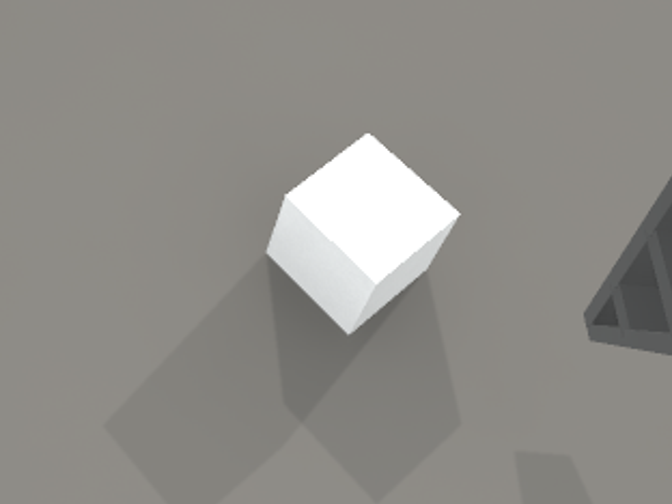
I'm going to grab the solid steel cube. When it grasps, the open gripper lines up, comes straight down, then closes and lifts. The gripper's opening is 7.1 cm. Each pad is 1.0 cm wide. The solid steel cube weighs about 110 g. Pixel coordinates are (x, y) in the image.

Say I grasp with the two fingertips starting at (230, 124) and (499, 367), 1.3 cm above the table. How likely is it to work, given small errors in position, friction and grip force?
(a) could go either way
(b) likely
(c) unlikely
b
